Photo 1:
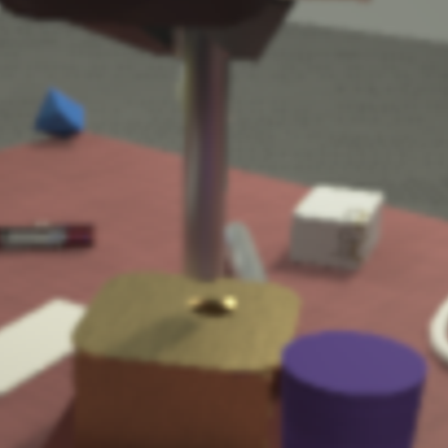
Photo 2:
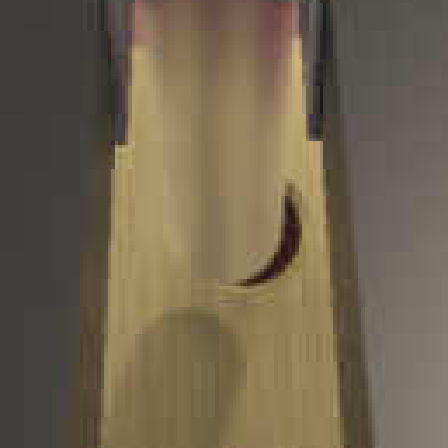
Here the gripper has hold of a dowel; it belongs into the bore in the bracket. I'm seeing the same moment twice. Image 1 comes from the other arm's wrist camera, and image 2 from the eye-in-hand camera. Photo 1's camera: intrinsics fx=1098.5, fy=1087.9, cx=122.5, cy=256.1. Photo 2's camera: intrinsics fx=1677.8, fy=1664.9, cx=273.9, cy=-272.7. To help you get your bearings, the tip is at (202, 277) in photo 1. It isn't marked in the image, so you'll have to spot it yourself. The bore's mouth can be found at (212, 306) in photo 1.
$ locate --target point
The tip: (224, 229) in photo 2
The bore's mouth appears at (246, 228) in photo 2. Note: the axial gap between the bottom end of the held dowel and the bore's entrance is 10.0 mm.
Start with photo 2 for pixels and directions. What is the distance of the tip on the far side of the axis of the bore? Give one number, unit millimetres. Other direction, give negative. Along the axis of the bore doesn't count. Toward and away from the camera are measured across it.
-3
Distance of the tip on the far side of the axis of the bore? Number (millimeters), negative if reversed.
-3
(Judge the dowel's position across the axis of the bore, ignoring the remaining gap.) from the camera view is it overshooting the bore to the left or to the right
to the left
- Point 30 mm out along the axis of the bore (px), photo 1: (216, 207)
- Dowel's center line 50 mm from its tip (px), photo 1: (207, 102)
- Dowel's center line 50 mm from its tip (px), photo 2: (218, 40)
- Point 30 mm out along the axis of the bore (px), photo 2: (249, 133)
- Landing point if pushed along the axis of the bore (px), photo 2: (224, 257)
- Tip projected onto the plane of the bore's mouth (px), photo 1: (201, 309)
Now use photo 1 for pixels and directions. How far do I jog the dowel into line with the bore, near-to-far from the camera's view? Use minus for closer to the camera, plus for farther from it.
+3 mm
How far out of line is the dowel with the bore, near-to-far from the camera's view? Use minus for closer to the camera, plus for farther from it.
-3 mm
